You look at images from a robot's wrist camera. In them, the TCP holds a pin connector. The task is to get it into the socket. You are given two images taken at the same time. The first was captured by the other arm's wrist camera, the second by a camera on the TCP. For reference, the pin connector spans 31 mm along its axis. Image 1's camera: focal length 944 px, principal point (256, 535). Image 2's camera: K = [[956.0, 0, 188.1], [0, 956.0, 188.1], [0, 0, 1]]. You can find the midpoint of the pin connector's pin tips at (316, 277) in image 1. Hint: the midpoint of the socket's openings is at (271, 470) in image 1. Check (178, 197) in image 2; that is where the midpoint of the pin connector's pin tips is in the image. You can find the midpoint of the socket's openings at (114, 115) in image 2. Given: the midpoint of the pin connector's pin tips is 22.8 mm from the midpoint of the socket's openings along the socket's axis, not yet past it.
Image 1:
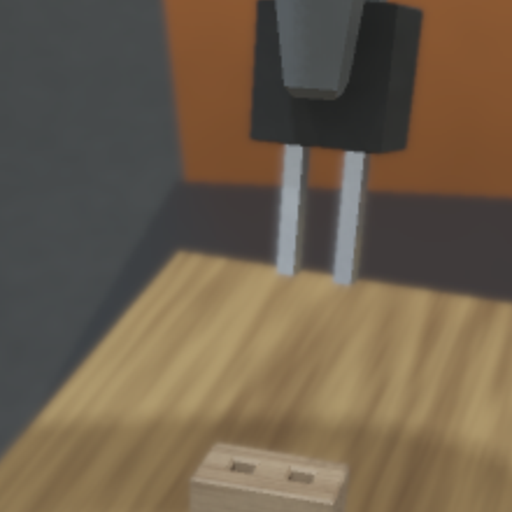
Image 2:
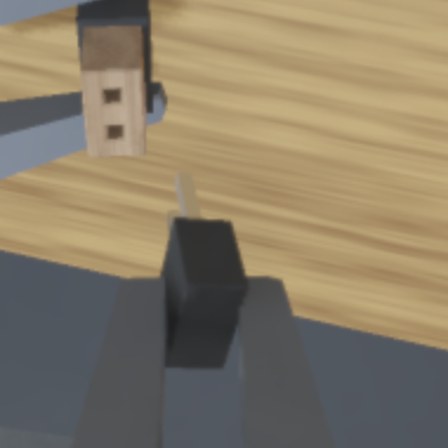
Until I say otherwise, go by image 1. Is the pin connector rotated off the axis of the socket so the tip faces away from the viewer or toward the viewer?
Toward

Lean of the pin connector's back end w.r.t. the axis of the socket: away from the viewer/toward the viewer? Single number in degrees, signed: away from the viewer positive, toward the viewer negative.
+5

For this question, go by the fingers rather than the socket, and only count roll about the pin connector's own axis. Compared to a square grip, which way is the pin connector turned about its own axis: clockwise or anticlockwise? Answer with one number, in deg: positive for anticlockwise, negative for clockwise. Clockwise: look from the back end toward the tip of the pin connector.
-12

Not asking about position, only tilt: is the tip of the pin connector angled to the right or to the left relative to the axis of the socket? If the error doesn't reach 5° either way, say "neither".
neither

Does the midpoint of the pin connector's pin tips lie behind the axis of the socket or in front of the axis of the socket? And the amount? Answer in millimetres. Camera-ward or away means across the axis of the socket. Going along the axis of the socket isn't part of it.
Behind, 10.5 mm

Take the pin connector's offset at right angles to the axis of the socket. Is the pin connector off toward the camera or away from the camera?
away from the camera

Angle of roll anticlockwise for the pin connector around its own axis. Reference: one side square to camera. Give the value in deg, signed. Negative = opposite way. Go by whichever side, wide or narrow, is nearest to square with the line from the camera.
-23

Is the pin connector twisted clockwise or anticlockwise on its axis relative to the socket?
Clockwise
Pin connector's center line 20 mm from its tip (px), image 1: (331, 108)
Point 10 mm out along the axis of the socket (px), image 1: (275, 400)
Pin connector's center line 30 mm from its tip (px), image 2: (205, 324)
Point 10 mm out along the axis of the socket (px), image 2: (113, 146)
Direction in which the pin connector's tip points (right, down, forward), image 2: [-0.14, -0.61, 0.78]
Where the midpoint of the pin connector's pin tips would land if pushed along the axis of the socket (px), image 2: (174, 122)
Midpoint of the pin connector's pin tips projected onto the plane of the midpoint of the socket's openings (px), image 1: (305, 436)
